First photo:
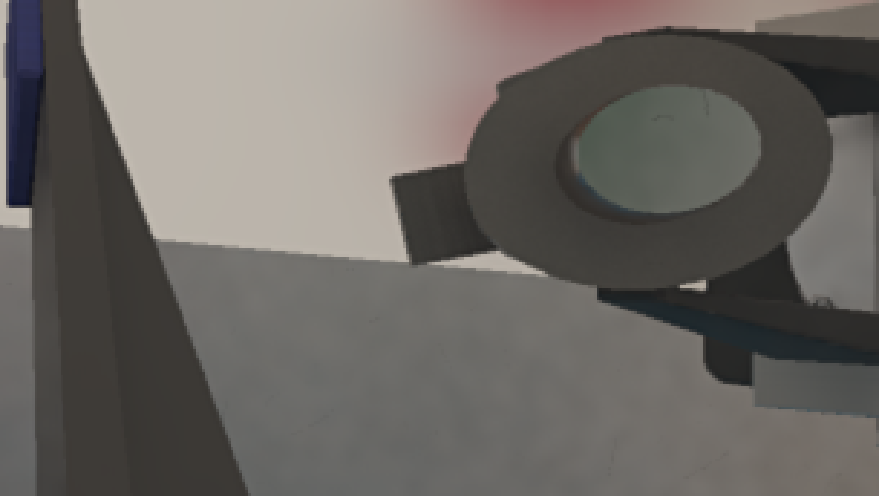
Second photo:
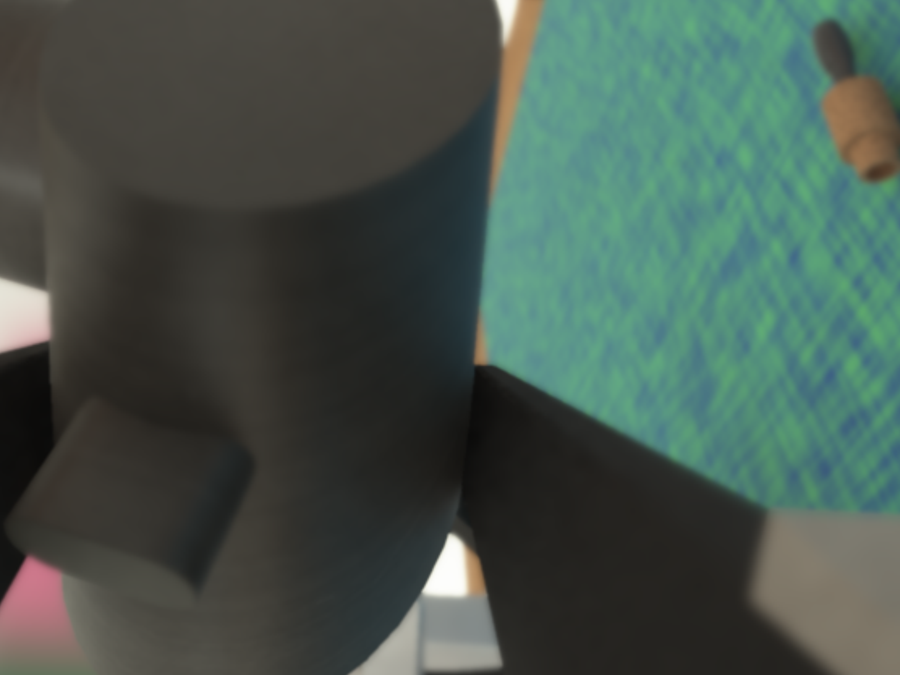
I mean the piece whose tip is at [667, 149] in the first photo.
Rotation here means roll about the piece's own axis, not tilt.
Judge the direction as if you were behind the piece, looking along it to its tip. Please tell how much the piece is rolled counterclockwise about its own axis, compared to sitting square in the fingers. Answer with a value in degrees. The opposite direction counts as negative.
-16

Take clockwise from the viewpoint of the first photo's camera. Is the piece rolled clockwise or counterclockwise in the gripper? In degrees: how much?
counterclockwise, 16°

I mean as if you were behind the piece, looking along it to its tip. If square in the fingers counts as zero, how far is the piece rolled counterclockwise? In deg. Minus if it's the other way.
-16

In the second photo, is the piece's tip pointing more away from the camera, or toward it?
away
